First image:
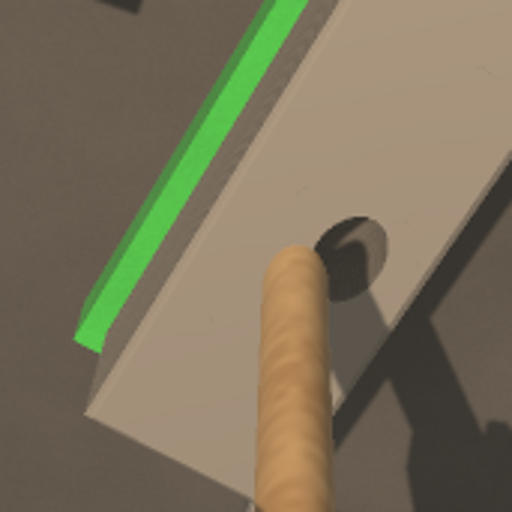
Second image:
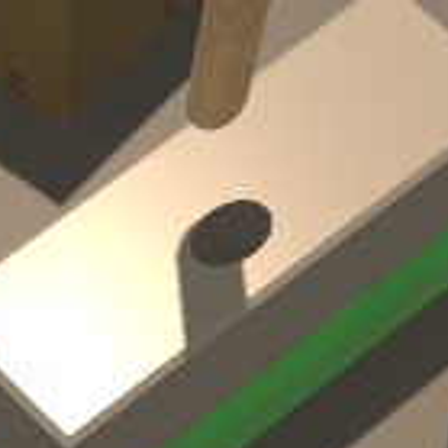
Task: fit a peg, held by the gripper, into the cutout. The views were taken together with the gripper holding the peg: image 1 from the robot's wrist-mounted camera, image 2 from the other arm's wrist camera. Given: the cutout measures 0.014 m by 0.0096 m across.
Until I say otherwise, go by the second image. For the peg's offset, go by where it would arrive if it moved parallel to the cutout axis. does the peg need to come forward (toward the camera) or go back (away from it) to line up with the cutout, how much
forward, 7.6 mm
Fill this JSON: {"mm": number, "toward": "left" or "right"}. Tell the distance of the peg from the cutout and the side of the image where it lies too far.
{"mm": 5.1, "toward": "left"}
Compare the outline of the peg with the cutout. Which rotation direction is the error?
Counterclockwise
